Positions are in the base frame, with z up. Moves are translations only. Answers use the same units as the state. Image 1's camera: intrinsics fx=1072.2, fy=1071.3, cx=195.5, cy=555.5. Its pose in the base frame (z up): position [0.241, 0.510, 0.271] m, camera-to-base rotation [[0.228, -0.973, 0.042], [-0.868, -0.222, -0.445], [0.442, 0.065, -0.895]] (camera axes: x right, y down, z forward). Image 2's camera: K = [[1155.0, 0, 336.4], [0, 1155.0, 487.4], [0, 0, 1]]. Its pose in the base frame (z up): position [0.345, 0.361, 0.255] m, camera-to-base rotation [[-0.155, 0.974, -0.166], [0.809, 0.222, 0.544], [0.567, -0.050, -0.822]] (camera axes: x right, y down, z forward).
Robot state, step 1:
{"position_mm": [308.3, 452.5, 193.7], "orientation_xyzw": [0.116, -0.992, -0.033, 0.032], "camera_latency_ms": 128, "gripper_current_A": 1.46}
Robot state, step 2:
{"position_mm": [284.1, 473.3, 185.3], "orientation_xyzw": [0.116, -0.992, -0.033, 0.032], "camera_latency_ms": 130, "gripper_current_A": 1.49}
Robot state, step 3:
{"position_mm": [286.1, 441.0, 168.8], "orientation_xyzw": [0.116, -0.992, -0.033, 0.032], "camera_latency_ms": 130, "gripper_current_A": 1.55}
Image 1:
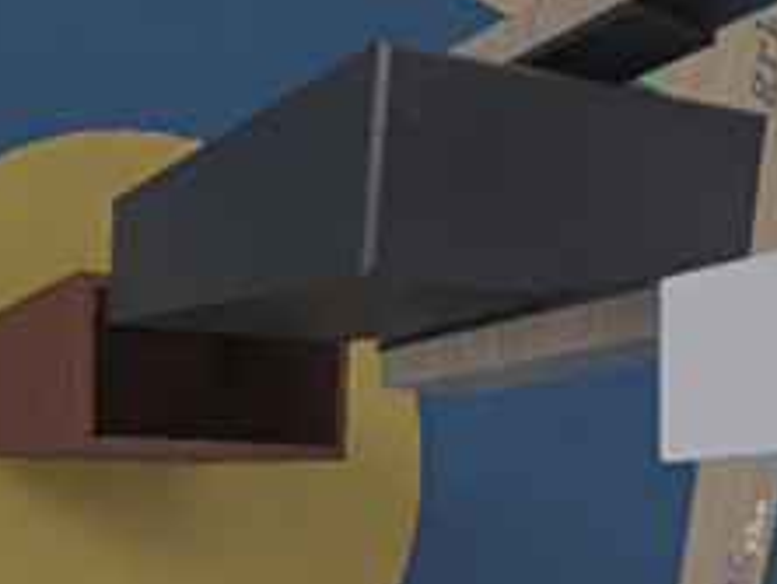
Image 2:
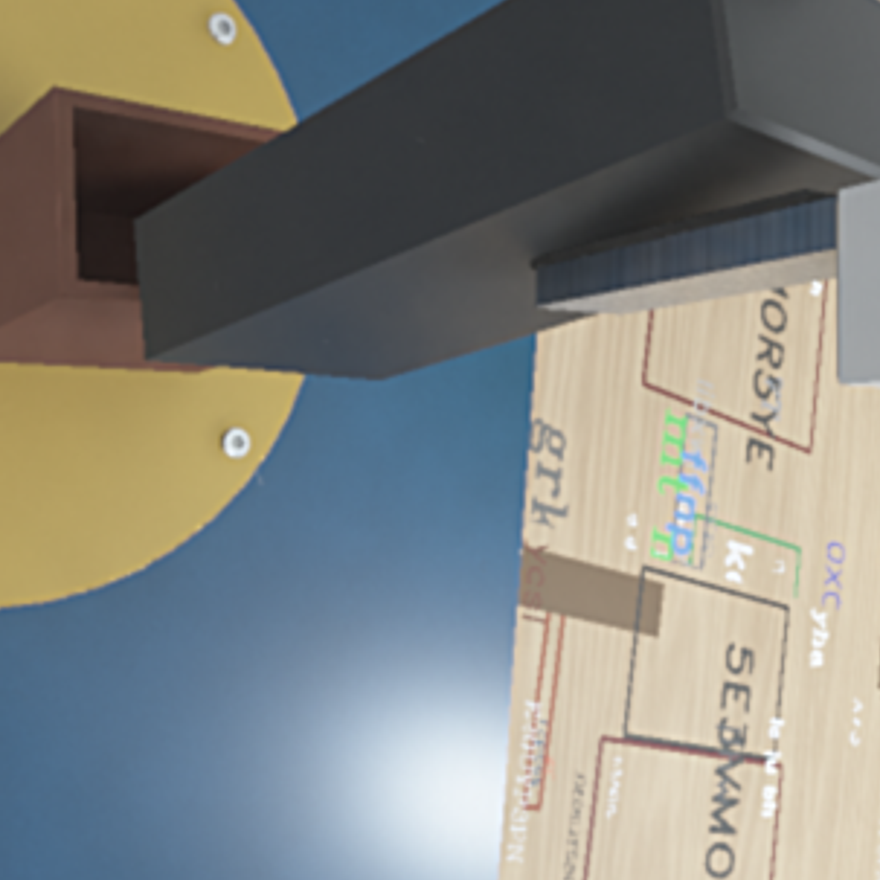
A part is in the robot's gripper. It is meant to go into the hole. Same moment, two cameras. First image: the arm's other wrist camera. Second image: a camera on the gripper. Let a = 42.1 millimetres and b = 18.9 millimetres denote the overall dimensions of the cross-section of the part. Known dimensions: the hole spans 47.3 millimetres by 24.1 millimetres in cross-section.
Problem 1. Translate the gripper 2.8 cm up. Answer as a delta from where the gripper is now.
[0.0, 0.0, 28.0]

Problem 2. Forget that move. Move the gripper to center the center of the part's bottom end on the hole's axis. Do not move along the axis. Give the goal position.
[271.9, 435.7, 168.8]

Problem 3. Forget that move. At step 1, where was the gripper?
[308.3, 452.5, 193.7]
